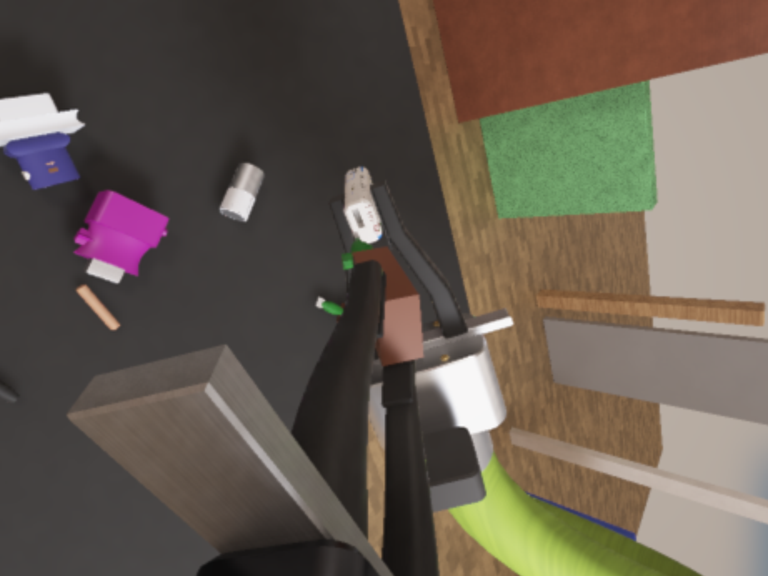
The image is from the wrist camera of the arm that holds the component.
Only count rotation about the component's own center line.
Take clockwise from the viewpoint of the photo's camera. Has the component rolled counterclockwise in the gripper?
no
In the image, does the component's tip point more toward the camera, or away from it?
away
